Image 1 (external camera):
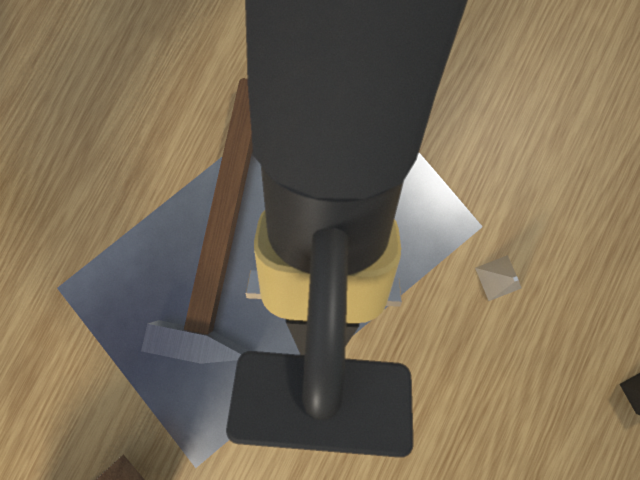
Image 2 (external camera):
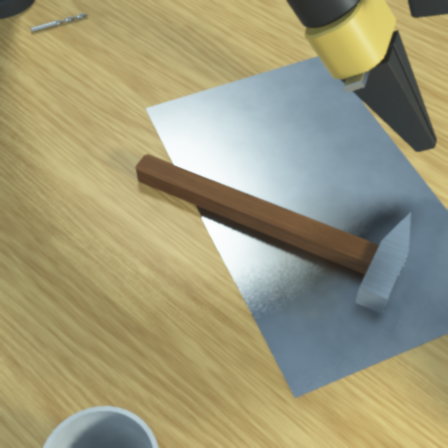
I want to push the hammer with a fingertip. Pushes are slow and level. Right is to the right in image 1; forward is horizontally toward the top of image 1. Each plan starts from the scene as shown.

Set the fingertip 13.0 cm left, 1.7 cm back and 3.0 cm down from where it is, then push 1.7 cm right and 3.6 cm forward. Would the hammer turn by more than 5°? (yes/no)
no

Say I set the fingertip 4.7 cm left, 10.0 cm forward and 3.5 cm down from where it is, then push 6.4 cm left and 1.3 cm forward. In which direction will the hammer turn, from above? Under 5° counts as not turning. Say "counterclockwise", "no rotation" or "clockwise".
counterclockwise

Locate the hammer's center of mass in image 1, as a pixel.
[196, 323]

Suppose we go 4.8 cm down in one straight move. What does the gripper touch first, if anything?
The table

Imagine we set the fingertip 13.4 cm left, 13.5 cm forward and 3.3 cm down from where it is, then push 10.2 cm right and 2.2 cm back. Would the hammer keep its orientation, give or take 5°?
No.

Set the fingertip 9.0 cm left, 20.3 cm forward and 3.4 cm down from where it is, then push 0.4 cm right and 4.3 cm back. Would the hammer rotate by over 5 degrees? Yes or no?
No
